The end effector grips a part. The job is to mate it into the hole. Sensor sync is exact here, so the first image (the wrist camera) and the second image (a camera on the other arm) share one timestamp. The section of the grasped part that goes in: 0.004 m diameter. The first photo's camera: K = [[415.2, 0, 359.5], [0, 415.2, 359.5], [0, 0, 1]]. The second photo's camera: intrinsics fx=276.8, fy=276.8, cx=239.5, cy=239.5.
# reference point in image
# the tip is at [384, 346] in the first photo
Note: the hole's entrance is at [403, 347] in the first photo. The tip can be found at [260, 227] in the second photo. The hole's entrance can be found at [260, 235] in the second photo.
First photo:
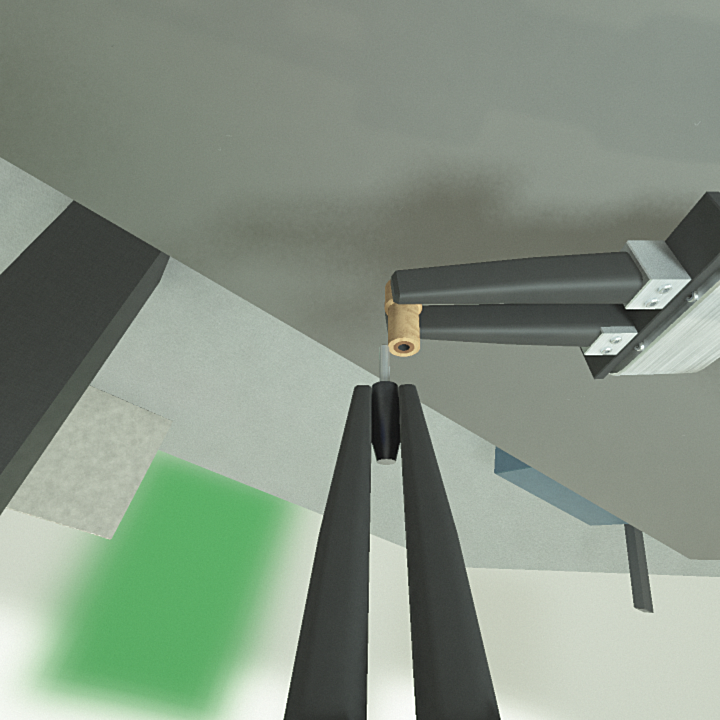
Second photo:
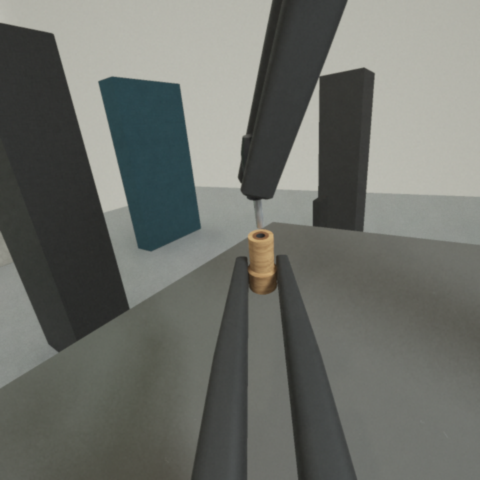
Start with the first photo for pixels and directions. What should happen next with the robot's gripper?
Tilt the part's tail end 4° towards the camera, pivoting on its tip. Move the part 7.8 mm right and 1.1 mm away from the camera. Then slide it straight in.
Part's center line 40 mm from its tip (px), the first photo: [385, 443]
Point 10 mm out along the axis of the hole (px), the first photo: [404, 368]
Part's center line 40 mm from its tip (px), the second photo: [251, 150]
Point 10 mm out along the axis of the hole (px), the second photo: [259, 217]
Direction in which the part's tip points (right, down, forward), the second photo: [0.14, 0.83, 0.54]
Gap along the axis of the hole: 0.2 mm
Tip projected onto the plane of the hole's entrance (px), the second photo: [260, 227]
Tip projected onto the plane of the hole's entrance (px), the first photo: [384, 345]
